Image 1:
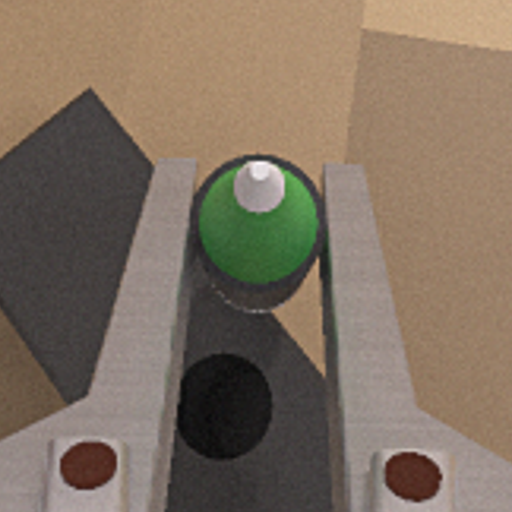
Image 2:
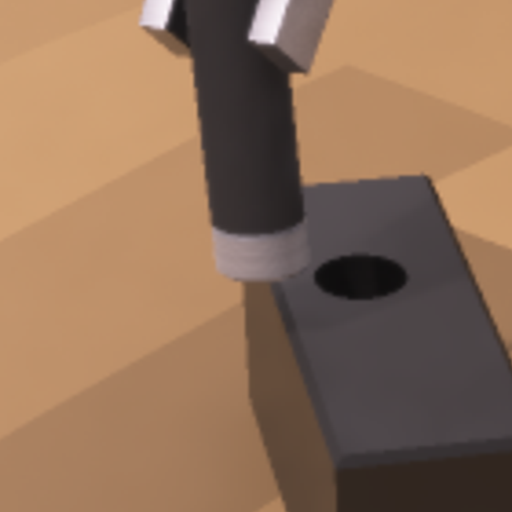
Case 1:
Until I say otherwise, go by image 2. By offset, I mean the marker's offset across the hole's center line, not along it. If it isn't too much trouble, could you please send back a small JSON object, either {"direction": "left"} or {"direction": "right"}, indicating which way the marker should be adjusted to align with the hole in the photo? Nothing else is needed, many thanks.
{"direction": "right"}

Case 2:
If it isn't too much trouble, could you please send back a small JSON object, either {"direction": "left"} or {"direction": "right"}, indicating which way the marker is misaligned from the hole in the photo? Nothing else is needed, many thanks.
{"direction": "left"}

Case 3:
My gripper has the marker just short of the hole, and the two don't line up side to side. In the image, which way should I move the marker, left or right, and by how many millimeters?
Right, 16.1 mm

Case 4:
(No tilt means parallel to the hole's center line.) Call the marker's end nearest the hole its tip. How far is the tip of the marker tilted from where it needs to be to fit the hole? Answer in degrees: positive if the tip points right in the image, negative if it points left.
+3°

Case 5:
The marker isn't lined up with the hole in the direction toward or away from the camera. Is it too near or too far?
Too near

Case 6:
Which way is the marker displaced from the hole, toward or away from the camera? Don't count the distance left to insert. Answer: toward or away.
toward

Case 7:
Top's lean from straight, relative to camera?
7° away from the camera.

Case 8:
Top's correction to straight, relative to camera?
7° toward the camera.

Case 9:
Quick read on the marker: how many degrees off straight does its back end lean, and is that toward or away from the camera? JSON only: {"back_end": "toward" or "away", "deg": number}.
{"back_end": "away", "deg": 7}
